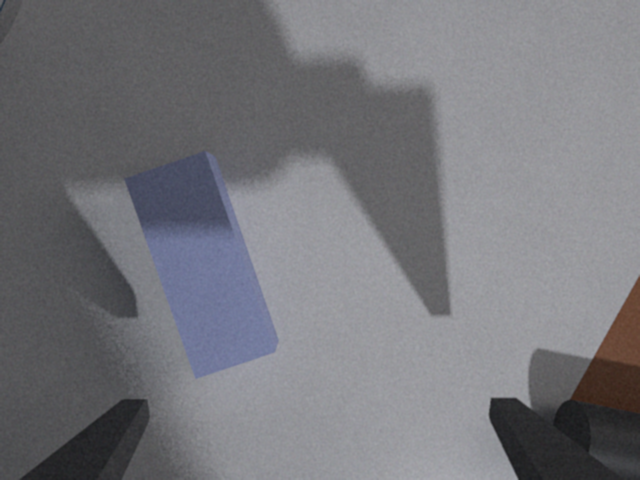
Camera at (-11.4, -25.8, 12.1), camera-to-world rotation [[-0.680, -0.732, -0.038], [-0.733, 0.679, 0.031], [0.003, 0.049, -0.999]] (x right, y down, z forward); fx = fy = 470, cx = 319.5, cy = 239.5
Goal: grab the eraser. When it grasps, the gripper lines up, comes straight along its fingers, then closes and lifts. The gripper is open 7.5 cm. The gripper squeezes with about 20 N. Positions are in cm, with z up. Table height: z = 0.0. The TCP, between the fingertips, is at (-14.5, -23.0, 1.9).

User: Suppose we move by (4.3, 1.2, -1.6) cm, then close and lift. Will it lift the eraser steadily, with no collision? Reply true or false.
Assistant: true

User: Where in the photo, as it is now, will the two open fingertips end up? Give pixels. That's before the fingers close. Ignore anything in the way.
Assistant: (18, 289) and (317, 288)

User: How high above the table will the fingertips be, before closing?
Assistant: 0.3 cm

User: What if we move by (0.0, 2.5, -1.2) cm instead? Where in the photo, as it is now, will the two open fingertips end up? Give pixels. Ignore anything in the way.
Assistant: (93, 455) and (396, 454)

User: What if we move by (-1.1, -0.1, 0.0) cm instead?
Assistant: (188, 440) and (527, 438)
